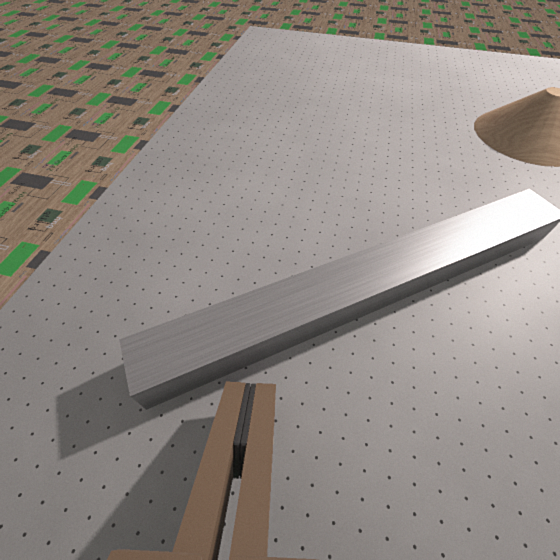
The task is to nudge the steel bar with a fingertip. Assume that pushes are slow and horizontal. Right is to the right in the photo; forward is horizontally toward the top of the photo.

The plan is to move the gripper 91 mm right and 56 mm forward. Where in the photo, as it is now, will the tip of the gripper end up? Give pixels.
[447, 279]

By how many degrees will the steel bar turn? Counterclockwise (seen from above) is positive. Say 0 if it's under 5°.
0

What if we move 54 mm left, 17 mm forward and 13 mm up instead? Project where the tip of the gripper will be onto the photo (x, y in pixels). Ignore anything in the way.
[104, 339]
